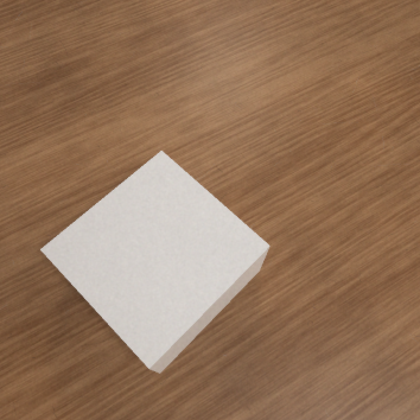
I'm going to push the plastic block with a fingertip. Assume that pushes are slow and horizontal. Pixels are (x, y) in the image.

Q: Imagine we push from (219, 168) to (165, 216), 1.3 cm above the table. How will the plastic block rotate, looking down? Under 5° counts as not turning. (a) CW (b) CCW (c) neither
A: b
